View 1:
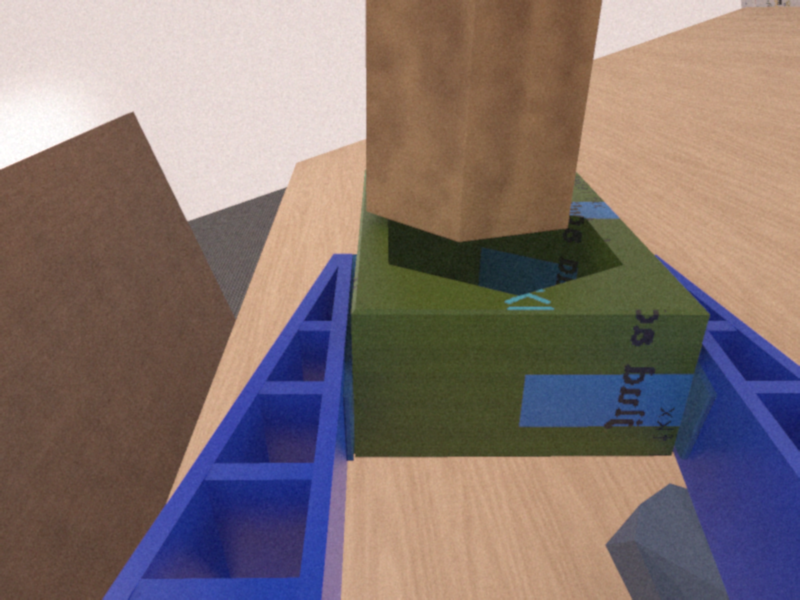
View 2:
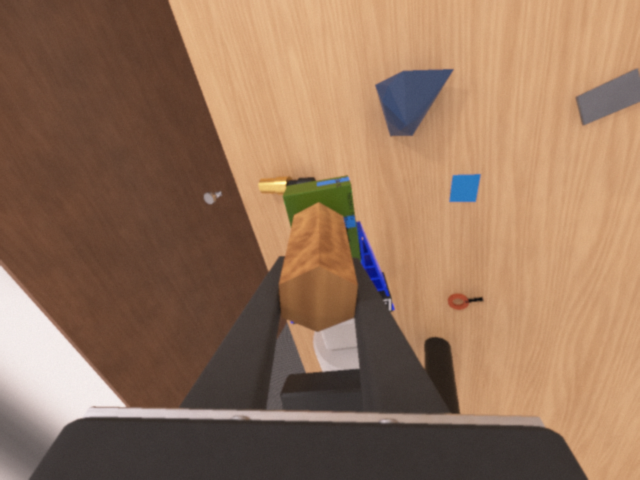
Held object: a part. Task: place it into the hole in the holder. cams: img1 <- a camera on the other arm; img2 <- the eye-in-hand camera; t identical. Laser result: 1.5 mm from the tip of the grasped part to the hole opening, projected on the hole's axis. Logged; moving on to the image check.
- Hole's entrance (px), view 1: (496, 238)

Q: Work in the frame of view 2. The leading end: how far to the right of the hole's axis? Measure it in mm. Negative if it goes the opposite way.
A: -4.6

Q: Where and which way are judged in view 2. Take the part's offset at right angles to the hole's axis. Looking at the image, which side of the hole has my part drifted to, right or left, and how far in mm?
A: Left, 4.6 mm
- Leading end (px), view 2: (318, 228)
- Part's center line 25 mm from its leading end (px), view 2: (318, 249)

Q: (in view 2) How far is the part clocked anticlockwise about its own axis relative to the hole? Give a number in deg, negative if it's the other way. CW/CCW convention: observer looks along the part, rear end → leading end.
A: -11
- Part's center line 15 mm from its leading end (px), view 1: (476, 104)
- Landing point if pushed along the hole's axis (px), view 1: (468, 209)
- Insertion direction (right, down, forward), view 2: [0.01, -0.48, 0.88]

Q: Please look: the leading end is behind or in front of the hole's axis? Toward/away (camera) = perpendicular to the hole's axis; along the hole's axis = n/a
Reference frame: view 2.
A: In front
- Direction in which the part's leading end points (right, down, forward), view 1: [-0.02, 0.88, 0.47]

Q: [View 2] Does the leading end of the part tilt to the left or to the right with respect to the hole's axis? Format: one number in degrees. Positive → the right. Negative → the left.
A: -1
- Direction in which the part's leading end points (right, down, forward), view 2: [0.00, -0.49, 0.87]
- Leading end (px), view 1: (469, 200)
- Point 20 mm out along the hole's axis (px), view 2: (326, 260)
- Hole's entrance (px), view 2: (325, 243)
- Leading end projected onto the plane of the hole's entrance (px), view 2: (318, 227)

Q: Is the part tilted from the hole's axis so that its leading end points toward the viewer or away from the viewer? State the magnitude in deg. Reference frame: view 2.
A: 0°

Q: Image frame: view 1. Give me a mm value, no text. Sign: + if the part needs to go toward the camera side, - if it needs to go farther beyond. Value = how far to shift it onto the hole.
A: 11.9

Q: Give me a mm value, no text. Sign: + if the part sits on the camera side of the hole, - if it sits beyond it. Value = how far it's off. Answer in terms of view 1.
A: -11.9

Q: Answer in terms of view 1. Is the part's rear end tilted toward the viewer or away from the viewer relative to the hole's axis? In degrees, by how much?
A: 1° toward

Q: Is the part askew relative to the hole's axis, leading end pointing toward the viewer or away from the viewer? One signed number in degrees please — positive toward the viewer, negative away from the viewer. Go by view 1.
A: -1
